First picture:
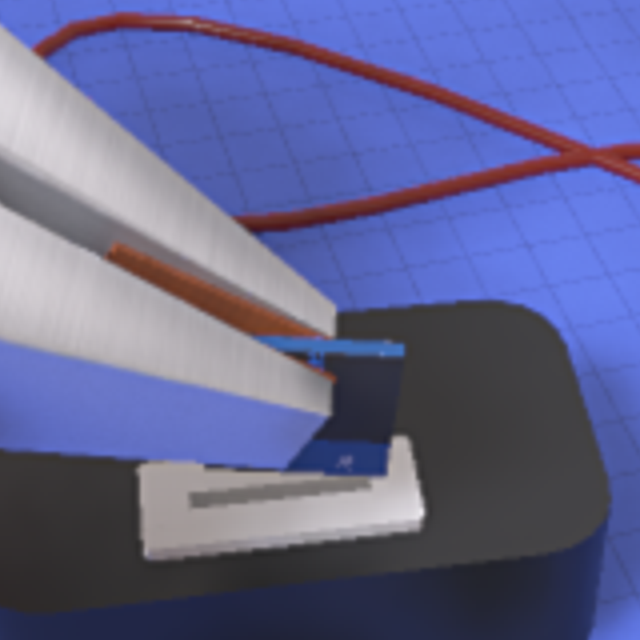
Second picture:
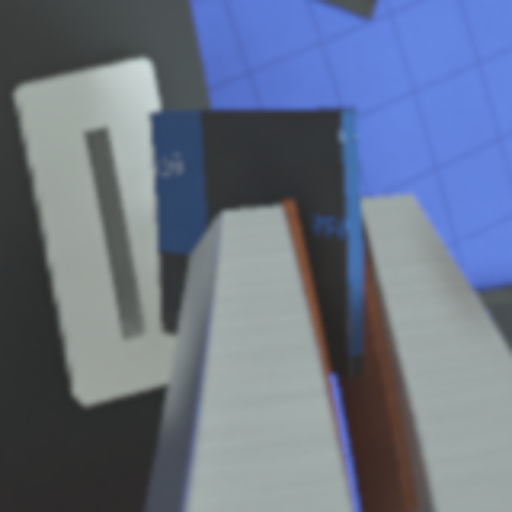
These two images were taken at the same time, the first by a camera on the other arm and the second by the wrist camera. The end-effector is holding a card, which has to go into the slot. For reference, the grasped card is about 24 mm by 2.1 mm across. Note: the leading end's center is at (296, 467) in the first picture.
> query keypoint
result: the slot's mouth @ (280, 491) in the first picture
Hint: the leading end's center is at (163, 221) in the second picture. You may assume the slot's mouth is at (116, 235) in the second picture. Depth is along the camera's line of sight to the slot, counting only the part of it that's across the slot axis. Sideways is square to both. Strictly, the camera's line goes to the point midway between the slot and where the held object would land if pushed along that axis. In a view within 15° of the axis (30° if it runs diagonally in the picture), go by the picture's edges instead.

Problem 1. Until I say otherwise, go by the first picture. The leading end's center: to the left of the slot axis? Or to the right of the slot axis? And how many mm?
Right, 2.3 mm
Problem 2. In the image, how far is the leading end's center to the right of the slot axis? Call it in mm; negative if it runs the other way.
2.3
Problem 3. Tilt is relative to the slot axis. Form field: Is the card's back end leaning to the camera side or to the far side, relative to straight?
The back end leans 16° to the camera side.
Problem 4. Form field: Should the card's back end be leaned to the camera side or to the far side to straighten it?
The back end should be leaned 16° to the far side.
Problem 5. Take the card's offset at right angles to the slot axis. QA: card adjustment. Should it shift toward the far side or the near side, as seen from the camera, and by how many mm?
Far side, 3.2 mm
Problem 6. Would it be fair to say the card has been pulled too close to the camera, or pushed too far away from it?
pulled
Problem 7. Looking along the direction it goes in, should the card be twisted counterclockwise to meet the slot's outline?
Yes.
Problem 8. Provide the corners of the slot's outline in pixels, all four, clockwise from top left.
(188, 493), (369, 473), (372, 489), (189, 509)
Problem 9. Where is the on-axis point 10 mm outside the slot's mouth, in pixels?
(278, 441)
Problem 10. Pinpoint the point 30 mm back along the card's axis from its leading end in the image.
(302, 353)
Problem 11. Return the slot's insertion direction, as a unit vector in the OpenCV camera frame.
[-0.08, 0.72, 0.69]
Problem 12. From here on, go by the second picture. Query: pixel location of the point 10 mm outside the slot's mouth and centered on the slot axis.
(142, 250)
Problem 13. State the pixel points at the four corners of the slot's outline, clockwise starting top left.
(83, 131), (108, 125), (146, 334), (122, 341)
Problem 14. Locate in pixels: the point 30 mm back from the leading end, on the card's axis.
(341, 242)
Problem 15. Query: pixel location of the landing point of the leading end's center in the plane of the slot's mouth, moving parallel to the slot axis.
(141, 210)
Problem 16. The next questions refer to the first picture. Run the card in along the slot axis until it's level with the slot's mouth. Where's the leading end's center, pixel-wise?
(298, 507)
